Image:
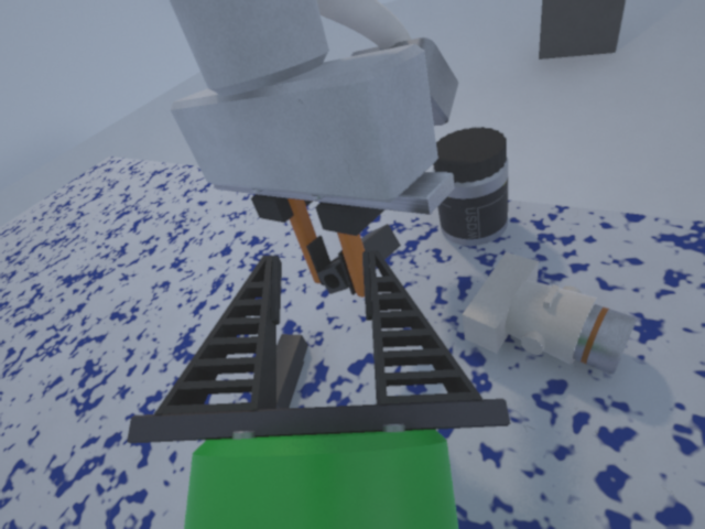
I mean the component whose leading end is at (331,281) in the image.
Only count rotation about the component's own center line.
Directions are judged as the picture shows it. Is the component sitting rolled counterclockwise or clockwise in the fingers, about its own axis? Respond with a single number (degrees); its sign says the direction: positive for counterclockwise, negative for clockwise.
28
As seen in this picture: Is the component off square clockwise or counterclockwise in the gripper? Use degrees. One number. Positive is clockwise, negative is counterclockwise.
-28
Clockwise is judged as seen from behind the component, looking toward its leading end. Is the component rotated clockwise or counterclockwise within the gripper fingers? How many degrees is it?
Clockwise, 28°
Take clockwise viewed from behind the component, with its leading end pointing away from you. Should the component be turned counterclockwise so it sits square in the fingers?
Yes
